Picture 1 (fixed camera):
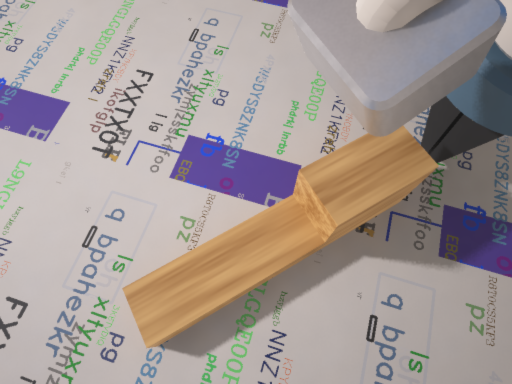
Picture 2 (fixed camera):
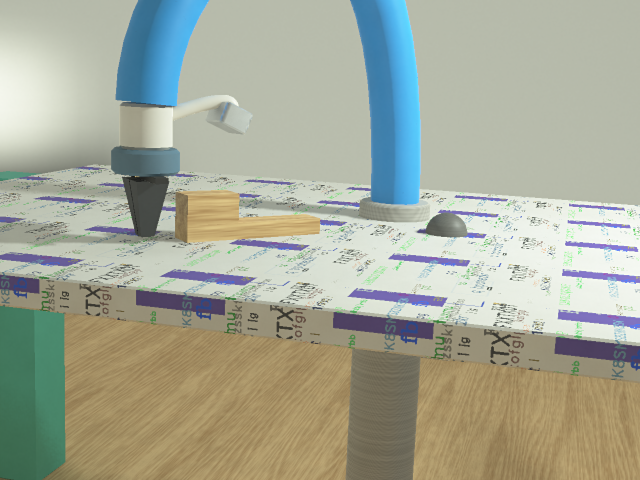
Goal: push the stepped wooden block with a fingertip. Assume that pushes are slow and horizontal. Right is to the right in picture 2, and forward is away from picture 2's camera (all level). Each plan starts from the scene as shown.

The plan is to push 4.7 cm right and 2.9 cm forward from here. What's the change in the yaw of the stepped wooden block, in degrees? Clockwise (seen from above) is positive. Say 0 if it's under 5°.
0

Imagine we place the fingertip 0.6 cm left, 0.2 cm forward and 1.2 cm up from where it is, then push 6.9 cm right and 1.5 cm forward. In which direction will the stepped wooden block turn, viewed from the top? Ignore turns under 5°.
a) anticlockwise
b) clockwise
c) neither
a

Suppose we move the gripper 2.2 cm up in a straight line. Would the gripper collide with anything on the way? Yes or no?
No

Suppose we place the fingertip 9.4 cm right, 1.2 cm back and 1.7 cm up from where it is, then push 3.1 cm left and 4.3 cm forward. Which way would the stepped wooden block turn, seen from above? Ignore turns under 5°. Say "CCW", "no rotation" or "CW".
CW

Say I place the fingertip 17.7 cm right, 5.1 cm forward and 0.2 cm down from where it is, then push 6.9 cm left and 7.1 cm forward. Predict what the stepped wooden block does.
It slides, and turns counterclockwise by about 45° (seen from above).

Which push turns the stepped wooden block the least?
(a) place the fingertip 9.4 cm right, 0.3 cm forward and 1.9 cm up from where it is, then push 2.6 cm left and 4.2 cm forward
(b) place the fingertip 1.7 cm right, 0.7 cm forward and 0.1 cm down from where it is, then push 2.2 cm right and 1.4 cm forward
(b)

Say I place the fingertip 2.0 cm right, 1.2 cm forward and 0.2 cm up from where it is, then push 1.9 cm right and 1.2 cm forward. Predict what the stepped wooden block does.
It slides along with almost no turn.

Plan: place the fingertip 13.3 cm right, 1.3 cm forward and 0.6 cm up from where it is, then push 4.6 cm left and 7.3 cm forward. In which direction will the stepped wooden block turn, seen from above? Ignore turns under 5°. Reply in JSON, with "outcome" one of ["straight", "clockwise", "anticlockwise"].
{"outcome": "anticlockwise"}

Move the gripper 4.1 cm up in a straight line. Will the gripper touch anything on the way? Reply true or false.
false

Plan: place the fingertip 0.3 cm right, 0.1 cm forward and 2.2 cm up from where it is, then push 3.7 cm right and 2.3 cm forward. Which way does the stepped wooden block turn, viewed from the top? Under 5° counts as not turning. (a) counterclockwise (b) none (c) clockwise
b
